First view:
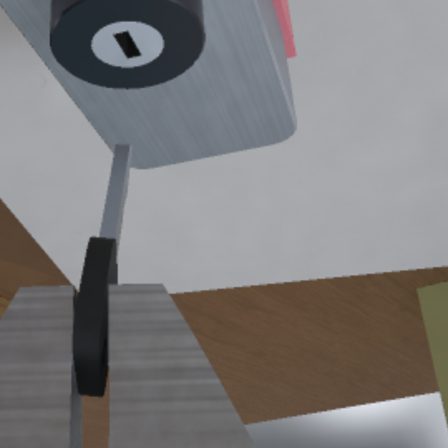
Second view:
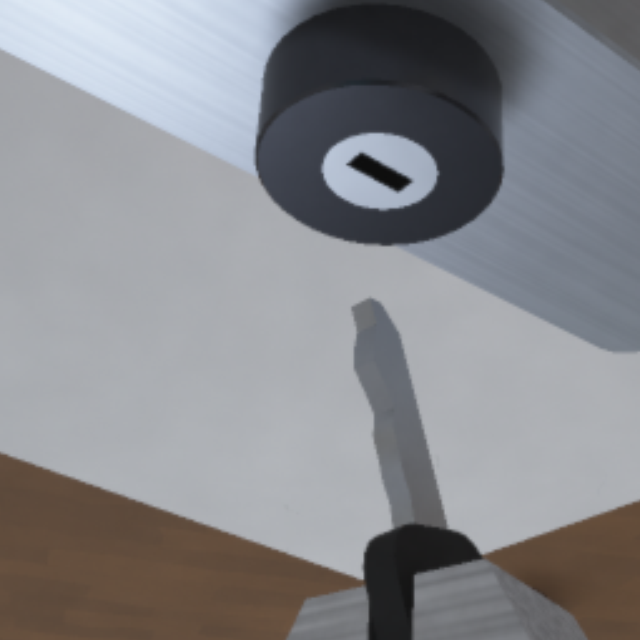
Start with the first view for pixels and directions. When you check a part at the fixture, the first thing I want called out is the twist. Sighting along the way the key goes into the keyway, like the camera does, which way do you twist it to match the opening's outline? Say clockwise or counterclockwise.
counterclockwise

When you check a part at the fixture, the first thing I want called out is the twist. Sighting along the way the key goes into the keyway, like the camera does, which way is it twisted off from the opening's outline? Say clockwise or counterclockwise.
clockwise

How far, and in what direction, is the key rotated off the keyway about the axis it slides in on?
19 degrees clockwise

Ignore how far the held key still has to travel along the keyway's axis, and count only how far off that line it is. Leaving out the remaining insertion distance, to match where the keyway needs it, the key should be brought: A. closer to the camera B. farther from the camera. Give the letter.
A

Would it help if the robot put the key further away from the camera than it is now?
No

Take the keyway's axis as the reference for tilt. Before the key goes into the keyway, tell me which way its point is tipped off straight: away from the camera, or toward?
Away

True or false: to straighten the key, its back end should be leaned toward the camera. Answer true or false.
false

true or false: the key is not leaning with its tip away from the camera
false

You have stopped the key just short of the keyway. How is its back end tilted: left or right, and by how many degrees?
Left, 7°

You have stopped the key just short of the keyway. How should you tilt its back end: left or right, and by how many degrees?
Right, 7°

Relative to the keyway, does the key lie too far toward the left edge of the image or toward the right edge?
It lies too far toward the left edge.

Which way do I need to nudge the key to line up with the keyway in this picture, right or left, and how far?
Right, 1 mm

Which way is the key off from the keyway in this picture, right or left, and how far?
Left, 1 mm
